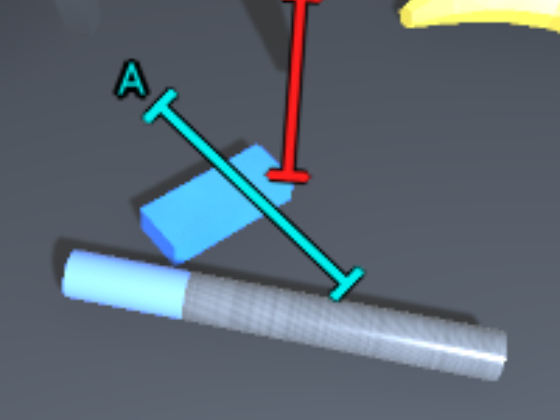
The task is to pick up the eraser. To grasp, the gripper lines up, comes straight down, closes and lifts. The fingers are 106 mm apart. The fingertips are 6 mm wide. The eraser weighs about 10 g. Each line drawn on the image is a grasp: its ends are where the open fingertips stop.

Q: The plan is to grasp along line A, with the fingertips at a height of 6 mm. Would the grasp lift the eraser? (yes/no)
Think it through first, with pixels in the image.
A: Open fingertips: (160, 105) and (346, 284)
Way in: clear.
The fingers overlap it by 6 mm from their tips.
Width at the pads: 20 mm
Once gripped, the pads press on it head-on.
Weight: about 10 g
Center of mass: (217, 203), 13 mm horizontally from the middle of where it's gripped
The pads can hold that.
Answer: yes
